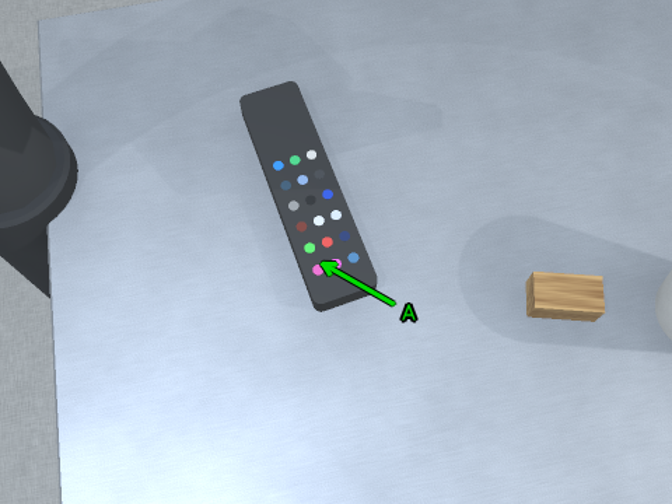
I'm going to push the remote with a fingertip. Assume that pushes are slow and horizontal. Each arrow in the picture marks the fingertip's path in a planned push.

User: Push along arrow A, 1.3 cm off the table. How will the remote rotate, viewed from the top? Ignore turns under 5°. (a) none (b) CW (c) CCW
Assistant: b
